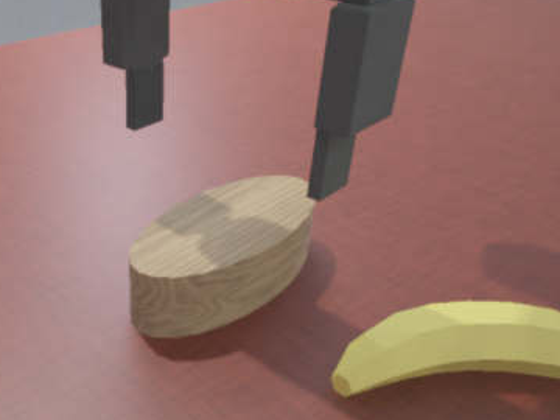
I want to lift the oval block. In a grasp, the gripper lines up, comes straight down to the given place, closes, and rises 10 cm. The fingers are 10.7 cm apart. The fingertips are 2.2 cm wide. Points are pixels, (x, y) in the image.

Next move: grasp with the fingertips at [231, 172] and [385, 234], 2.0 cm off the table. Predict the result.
It slips out as the fingers close.
